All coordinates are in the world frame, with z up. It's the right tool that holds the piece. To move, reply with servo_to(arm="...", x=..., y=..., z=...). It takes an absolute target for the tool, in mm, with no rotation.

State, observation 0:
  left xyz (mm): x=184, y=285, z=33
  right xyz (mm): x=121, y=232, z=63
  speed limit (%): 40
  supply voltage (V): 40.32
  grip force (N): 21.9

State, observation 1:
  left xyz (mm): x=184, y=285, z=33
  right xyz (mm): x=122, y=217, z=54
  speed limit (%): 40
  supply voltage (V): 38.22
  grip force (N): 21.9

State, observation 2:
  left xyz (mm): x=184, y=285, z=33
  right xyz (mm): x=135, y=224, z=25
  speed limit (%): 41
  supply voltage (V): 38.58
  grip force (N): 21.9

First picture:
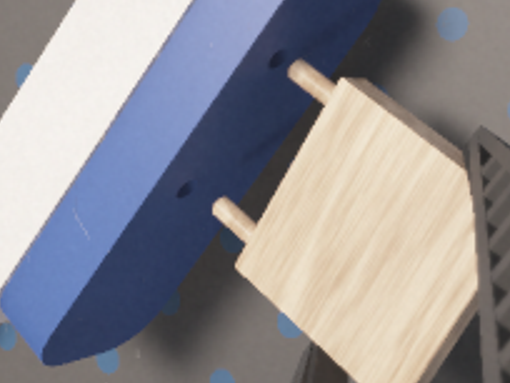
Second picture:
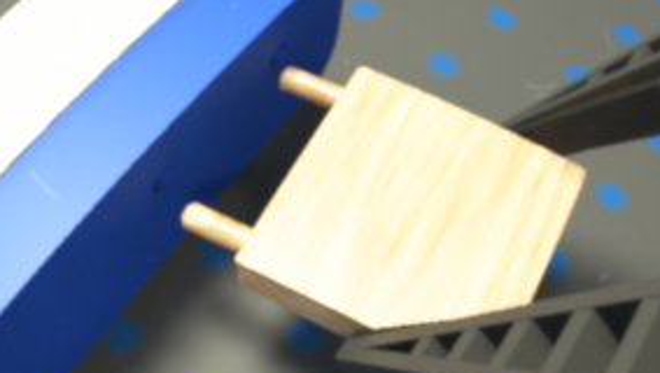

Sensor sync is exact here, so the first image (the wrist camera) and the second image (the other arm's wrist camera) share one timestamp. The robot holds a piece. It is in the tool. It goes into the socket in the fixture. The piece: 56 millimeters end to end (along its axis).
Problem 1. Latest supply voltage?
38.58 V
